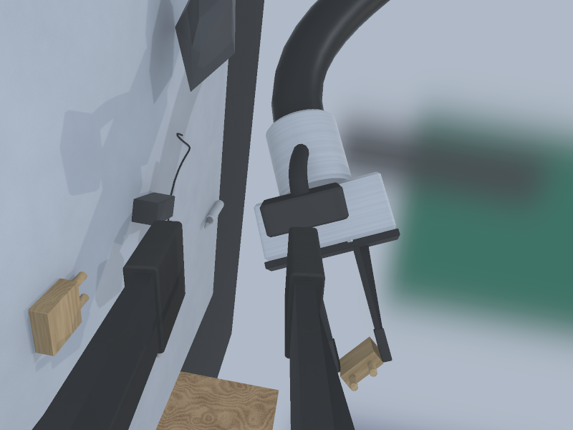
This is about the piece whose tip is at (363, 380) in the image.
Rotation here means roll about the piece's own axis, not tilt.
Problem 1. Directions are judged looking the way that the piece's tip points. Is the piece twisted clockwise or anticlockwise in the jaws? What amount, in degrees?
Clockwise, 25°
